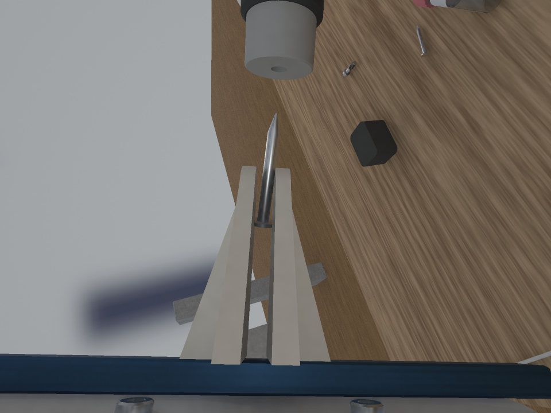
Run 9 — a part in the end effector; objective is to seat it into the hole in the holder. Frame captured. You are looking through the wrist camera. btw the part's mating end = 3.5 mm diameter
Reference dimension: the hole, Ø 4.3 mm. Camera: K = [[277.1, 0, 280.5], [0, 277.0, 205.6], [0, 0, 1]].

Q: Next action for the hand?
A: Tilt the part's tail end 4° right and 4° to the near side, pivoting on its leading end. Shift the part 1 mm to the near side. Then push it straight in.

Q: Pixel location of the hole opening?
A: (278, 69)

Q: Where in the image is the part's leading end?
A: (276, 113)

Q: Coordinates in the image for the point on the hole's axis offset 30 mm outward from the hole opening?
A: (272, 183)

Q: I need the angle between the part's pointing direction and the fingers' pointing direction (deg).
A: 39°

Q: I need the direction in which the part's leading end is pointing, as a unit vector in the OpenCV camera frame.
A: [0.13, -0.97, -0.21]

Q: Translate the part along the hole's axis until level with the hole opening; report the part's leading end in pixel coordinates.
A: (278, 70)
